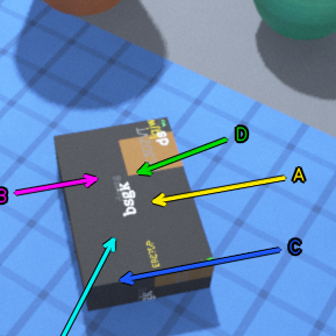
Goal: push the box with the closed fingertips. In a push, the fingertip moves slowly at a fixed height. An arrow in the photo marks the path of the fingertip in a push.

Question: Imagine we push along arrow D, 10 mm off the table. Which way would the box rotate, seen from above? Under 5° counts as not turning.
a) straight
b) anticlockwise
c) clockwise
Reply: b
